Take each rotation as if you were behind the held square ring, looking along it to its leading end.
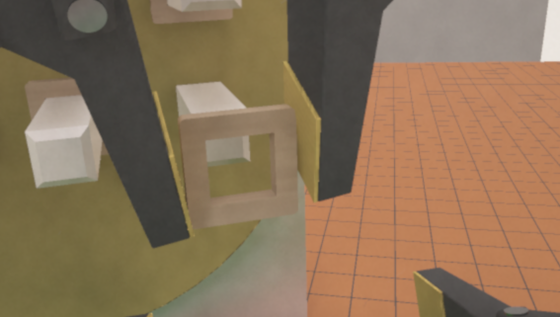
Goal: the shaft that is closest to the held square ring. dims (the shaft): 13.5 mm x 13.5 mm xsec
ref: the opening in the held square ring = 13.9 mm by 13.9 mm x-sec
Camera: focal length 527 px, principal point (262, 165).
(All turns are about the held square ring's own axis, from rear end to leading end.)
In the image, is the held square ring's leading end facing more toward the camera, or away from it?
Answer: away
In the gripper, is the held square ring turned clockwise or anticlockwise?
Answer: clockwise
